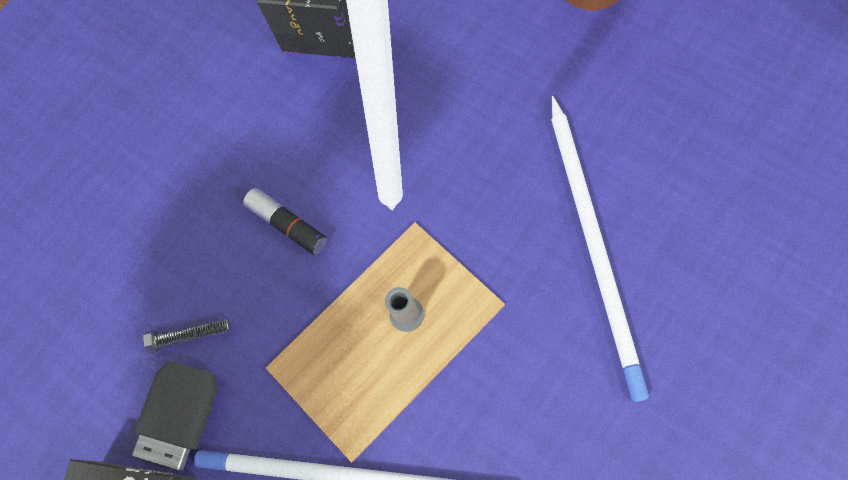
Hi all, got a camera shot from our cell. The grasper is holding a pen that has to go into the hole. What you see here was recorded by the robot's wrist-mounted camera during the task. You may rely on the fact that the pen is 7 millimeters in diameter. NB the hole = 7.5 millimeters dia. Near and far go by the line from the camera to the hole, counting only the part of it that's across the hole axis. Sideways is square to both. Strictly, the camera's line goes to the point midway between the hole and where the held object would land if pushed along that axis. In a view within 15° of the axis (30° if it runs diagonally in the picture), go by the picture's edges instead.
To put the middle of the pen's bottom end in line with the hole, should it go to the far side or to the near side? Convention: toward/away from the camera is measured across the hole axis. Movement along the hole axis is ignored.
Near side
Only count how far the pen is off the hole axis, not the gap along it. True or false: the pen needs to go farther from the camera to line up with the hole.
False
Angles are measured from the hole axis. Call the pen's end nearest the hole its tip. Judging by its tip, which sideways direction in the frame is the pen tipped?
Left
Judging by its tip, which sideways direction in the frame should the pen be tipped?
Right
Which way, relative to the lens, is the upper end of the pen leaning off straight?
Toward the lens
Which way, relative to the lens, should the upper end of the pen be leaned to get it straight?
Away from the lens
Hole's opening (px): (398, 300)
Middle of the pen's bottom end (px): (392, 209)
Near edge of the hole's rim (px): (402, 308)
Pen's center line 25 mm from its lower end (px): (388, 177)
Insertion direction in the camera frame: [0.11, 0.33, 0.94]
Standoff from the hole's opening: 84 mm
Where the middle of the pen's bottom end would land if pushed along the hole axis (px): (423, 284)
